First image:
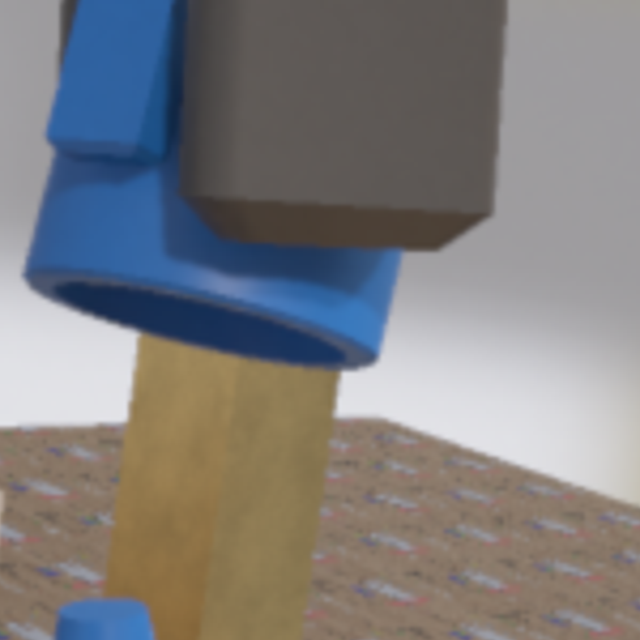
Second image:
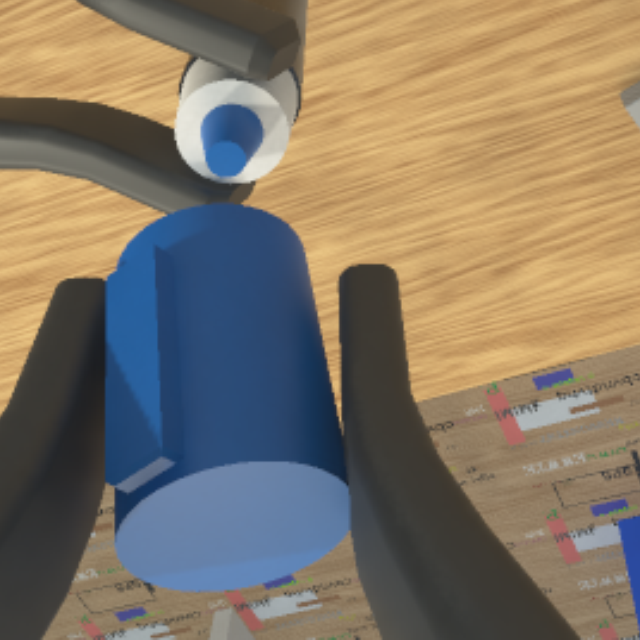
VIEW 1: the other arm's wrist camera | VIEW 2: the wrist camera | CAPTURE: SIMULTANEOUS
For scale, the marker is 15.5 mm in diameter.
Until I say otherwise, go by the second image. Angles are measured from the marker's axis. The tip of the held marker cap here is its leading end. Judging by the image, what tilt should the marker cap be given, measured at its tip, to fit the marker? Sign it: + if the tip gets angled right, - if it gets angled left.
13°
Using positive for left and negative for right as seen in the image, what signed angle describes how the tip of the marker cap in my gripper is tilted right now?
13°
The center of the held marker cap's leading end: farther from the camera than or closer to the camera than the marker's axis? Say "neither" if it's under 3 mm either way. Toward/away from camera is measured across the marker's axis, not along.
farther
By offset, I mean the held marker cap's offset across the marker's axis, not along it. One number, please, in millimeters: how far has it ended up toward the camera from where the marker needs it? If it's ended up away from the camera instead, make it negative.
-5 mm
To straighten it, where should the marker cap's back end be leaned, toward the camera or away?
It should be leaned toward the camera.
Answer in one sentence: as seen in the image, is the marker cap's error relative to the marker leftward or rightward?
Its error is rightward.
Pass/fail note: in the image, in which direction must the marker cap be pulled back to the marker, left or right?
Left
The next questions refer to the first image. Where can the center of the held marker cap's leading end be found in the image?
(200, 325)
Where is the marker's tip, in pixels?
(102, 609)
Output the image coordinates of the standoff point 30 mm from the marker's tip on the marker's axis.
(92, 36)
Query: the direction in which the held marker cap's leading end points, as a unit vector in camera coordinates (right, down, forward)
[-0.21, 0.96, -0.16]
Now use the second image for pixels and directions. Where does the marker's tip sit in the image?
(226, 159)
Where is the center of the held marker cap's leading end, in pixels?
(212, 269)
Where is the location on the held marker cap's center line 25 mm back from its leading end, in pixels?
(234, 494)
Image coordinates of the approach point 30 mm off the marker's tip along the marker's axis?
(193, 306)
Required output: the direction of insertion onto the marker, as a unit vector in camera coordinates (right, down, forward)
[-0.04, -0.34, 0.94]
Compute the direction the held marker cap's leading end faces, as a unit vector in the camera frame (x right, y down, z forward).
[-0.20, -0.59, 0.78]
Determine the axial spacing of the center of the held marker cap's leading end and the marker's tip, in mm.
15 mm
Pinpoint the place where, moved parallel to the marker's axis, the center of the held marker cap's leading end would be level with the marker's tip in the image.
(226, 201)
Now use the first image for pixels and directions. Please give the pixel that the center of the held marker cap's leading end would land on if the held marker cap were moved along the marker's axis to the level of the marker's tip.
(204, 600)
